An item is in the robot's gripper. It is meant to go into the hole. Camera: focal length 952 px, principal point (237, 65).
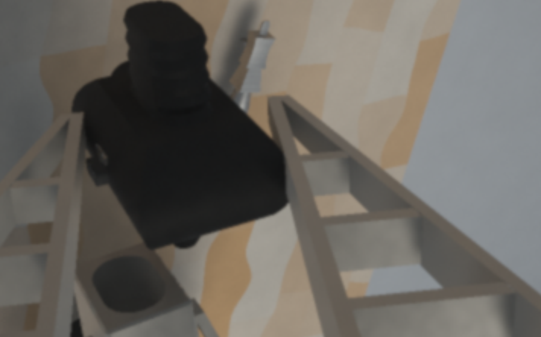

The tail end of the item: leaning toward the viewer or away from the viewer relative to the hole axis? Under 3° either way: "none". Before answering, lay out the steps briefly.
Tip at (182, 237)
30 mm back along its center line: (167, 63)
If it were straight, that would be at (158, 64)
The difference has a component of 0.7 px toward the viewer
At about 2.8 px/mm, that's 0.7 / 2.8 = 0.2 mm
Its tail end leans asin(0.2 / 30) = 0° that way
Answer: none
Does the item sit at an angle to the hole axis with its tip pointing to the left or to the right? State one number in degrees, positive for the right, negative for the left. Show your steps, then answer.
Tip at (182, 237)
30 mm back along its center line: (167, 63)
If it were straight, that would be at (158, 64)
The difference has a component of 9.0 px to the right
At about 6.98 px/mm, that's 9.0 / 6.98 = 1.3 mm
Its tail end leans asin(1.3 / 30) = 2° that way, so its tip points to the left
Answer: -2
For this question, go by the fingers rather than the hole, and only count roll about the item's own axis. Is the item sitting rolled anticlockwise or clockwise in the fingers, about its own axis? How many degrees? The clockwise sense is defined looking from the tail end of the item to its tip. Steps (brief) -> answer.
Across its tip, its midline runs from (171, 241) to (193, 234)
Square in the fingers, that would run from (170, 239) to (194, 236)
So it's rolled about 18° anticlockwise
Answer: anticlockwise, 18°
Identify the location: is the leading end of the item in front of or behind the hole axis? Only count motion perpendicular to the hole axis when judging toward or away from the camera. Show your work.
Tip at (182, 237), hole at (128, 282)
Gap along the axis ≈ 3.2 mm
Pushed straight in, it lands at (184, 254)
Its miss has a component of 18.0 px away from the viewer
Scale that way ≈ 3.81 px/mm
Offset = 18.0 / 3.81 = 4.7 mm
Answer: behind
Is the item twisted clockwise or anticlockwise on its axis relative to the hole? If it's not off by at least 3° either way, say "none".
none
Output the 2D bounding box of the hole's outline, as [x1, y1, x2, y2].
[91, 255, 166, 312]
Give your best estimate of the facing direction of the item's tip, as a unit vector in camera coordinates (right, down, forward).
[0.05, 0.91, 0.41]
